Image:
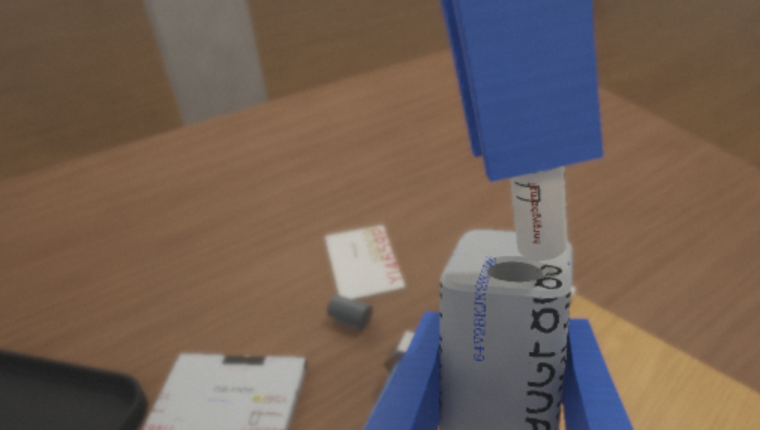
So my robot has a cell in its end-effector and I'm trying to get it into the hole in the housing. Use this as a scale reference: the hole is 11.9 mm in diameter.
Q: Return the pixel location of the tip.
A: [542, 246]
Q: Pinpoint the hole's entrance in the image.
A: [515, 268]
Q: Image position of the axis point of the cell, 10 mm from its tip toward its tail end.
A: [539, 206]
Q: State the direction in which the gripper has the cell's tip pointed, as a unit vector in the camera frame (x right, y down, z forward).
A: [0.10, 0.82, 0.57]
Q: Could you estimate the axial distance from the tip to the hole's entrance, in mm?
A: 4.9 mm
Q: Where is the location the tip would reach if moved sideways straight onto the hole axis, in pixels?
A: [516, 246]
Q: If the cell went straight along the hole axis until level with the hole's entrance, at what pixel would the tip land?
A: [540, 268]
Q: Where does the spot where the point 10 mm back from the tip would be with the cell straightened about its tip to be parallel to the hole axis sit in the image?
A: [545, 200]
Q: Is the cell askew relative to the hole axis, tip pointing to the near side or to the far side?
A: Far side
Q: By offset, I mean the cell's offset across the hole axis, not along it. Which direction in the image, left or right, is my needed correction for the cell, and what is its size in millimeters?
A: Left, 5.4 mm
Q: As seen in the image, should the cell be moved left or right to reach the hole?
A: Left
